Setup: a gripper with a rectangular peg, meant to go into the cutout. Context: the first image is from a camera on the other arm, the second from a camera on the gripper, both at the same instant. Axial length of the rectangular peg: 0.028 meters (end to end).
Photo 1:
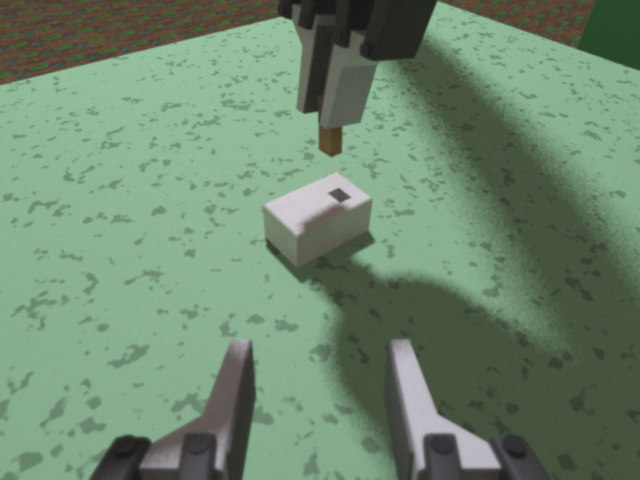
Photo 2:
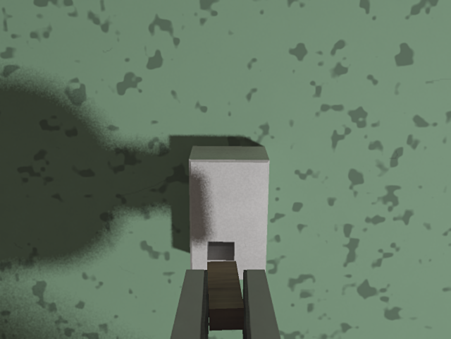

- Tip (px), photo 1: [330, 151]
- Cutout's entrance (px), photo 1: [339, 195]
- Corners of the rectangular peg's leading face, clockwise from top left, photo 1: [318, 149], [329, 145], [342, 152], [331, 157]
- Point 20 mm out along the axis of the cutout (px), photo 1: [341, 163]
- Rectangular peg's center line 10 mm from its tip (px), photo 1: [330, 132]
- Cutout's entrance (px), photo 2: [220, 251]
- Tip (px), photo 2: [221, 270]
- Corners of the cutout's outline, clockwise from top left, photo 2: [207, 241], [234, 241], [234, 260], [207, 260]
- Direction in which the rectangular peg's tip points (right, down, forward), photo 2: [-0.06, -0.27, 0.96]
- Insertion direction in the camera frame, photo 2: [0.00, -0.27, 0.96]
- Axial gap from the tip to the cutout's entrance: 29.6 mm
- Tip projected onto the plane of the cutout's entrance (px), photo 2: [222, 233]
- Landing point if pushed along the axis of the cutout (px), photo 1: [328, 199]
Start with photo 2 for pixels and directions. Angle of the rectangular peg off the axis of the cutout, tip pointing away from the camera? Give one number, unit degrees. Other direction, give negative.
0
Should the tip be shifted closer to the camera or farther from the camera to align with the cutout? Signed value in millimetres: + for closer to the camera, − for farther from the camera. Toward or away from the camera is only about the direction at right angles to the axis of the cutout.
-7.3
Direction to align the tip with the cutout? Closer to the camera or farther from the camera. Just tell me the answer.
Farther
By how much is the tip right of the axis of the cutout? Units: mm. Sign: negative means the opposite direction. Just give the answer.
+0.4
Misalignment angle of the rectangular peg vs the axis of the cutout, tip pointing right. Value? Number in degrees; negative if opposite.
-3
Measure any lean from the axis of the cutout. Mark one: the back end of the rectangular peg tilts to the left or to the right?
right
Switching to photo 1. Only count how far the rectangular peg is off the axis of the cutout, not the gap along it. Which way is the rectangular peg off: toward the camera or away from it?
Toward the camera, 4.5 mm.
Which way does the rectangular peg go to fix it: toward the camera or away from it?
Away from the camera, 4.5 mm.
